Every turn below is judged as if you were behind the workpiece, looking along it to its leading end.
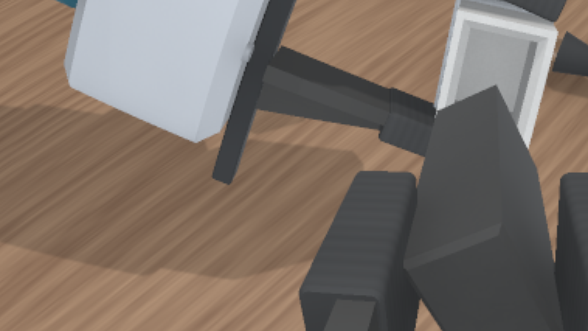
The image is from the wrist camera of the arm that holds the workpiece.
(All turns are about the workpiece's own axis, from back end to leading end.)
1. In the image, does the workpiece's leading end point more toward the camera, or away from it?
away
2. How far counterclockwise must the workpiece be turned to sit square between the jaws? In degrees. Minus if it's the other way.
-25
